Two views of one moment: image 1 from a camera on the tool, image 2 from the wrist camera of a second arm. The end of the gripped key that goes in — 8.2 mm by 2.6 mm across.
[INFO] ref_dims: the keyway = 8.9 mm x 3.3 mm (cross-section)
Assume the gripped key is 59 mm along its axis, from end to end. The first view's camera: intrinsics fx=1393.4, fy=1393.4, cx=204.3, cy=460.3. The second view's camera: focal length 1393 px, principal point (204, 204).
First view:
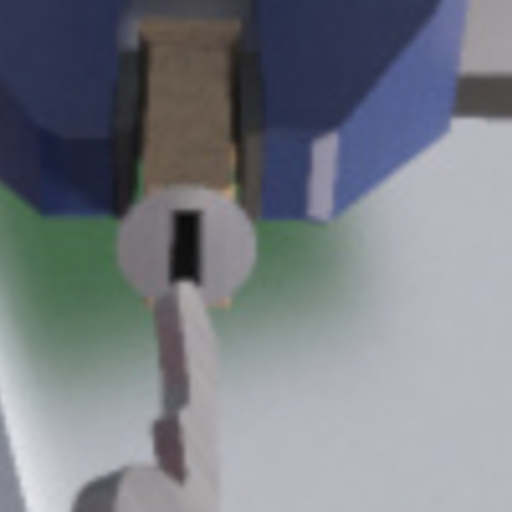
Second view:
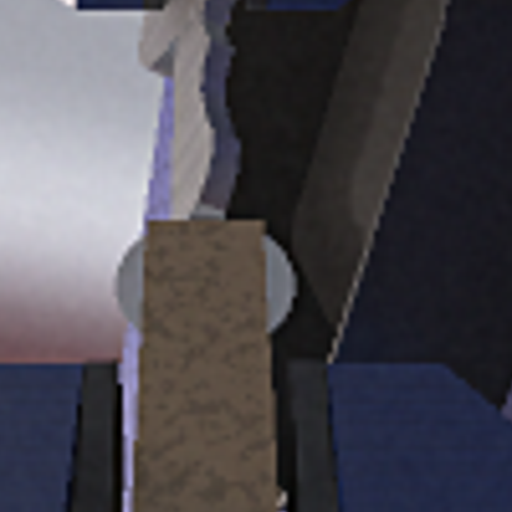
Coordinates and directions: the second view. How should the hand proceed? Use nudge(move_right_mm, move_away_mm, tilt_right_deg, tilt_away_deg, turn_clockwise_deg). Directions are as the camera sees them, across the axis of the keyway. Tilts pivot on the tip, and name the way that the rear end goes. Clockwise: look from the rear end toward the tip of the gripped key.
nudge(0.0, 0.0, 0, 0, 28)
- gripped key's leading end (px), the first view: (185, 297)
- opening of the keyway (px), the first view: (186, 249)
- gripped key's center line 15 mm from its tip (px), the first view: (184, 389)
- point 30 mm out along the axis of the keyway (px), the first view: (183, 429)
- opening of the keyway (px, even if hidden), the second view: (204, 288)
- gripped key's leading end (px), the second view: (204, 217)
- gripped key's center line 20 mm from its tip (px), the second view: (204, 90)
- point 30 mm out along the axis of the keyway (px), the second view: (204, 84)
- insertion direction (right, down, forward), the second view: [0.00, 0.60, -0.80]
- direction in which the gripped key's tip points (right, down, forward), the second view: [0.00, 0.60, -0.80]
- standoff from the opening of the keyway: 9.2 mm
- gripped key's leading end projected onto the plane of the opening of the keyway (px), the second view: (204, 288)
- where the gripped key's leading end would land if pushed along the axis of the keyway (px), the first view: (186, 249)
